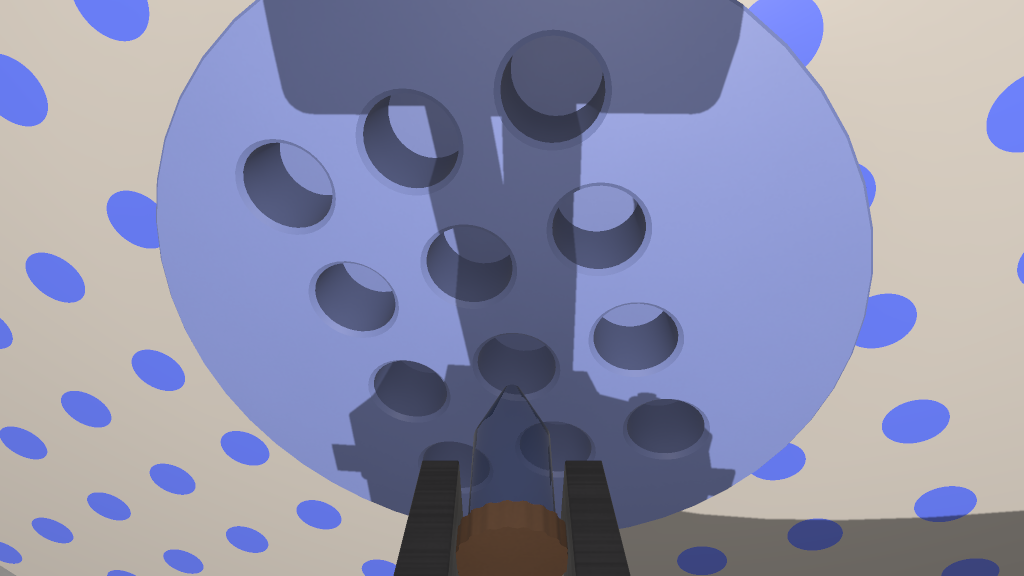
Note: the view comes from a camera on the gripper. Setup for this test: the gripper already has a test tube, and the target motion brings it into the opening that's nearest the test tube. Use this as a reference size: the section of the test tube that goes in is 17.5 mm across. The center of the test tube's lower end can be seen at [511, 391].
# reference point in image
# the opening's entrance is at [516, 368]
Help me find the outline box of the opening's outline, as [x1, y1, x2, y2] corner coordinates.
[476, 336, 555, 397]
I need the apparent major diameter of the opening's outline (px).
79 px
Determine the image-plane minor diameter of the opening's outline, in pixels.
60 px
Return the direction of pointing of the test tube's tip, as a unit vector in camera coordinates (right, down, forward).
[0.00, -0.55, 0.83]
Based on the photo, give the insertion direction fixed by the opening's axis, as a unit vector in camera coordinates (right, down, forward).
[0.11, -0.54, 0.84]
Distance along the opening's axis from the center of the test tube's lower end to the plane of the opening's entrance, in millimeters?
6.6 mm
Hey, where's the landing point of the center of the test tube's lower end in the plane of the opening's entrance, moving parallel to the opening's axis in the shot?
[514, 373]
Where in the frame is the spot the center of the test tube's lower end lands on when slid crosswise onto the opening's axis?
[513, 385]
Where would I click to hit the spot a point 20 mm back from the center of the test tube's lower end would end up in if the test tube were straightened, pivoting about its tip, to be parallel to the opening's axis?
[502, 452]
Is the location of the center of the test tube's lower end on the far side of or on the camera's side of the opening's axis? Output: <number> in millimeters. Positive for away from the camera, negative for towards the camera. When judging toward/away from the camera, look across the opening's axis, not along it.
1.8
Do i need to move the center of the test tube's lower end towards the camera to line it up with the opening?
Yes
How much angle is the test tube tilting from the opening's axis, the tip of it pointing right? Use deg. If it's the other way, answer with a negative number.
-6
